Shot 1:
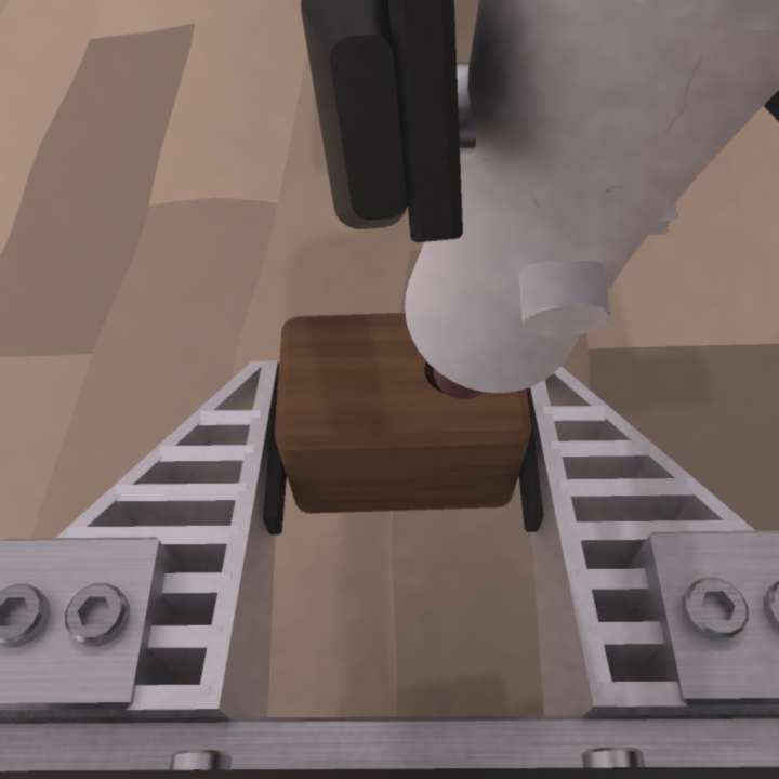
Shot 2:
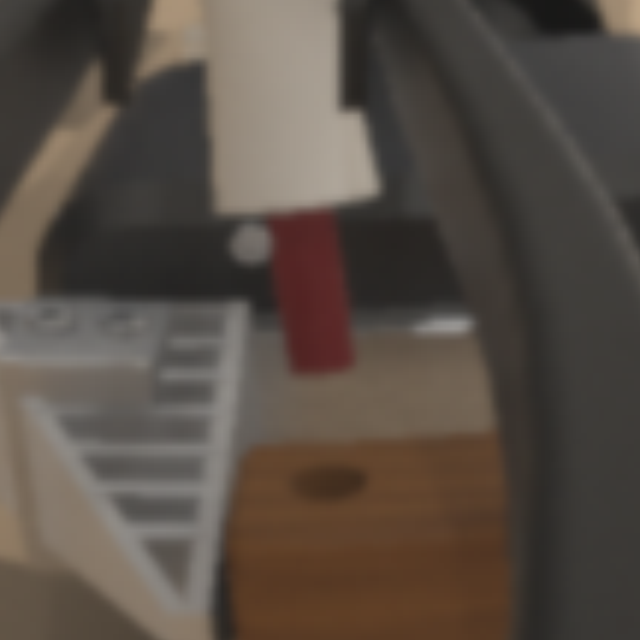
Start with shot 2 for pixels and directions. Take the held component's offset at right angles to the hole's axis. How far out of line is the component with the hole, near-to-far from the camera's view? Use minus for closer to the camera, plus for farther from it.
+7 mm
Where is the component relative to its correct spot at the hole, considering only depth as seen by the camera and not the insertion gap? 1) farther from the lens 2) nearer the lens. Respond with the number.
1
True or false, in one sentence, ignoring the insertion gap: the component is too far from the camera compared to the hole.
True, it is too far from the camera.
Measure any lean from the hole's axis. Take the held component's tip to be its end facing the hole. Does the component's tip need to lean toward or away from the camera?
It needs to lean away from the camera.
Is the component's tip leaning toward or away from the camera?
It's leaning toward the camera.
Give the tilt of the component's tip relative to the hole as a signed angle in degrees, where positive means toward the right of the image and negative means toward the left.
+3°
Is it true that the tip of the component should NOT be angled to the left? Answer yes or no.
no
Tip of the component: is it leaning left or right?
Right.
